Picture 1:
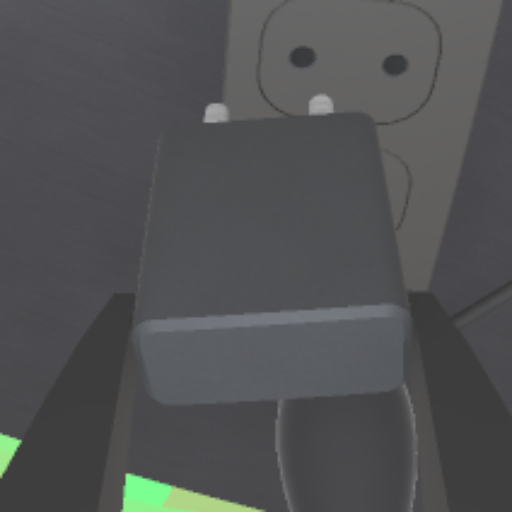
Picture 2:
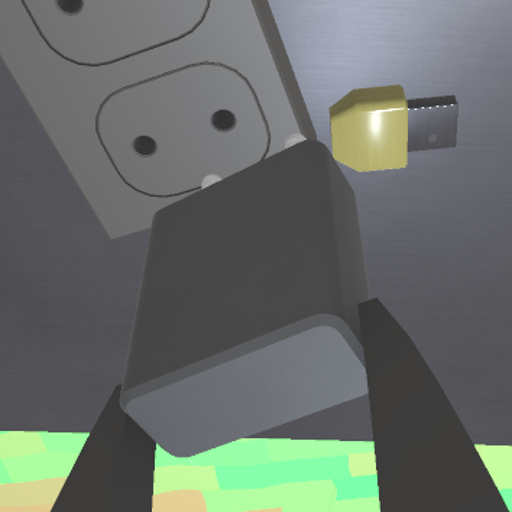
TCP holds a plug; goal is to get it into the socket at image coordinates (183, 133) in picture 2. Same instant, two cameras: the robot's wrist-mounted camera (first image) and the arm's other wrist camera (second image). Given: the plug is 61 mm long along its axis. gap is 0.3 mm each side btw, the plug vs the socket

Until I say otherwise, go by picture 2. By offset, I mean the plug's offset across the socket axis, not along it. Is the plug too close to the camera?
Yes.
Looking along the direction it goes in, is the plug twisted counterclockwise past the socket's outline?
Yes.
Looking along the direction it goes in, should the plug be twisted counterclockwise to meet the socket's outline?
No.
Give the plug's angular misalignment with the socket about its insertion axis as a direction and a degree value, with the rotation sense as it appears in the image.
anticlockwise 10 deg
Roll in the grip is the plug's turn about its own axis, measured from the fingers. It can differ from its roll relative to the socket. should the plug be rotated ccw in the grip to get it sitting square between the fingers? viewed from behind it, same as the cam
no
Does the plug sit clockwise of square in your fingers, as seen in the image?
No
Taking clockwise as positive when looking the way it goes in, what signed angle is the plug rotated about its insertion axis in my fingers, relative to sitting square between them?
-5°
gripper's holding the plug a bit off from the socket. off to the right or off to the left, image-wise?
to the right
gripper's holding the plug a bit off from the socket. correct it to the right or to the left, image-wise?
to the left
